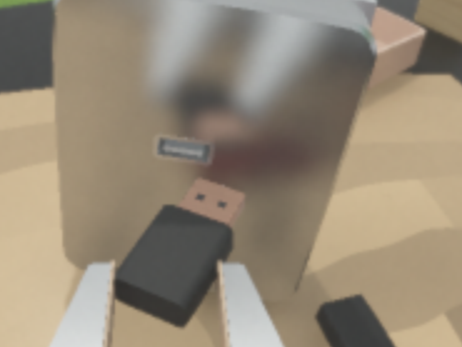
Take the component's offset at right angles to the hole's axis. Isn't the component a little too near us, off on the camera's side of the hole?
No

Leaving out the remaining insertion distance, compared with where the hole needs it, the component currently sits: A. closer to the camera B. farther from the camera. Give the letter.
B

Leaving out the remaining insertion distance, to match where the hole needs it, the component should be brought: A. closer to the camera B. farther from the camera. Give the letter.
A

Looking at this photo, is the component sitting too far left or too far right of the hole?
It's sitting too far right.

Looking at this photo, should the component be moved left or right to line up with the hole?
It should be moved left.

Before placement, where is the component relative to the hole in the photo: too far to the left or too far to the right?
It's too far to the right.

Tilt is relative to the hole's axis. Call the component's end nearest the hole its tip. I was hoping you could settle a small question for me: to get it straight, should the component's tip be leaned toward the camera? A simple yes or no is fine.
No

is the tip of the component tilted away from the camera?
no

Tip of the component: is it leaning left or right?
Right.

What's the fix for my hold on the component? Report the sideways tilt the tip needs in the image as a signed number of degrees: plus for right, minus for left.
-19°
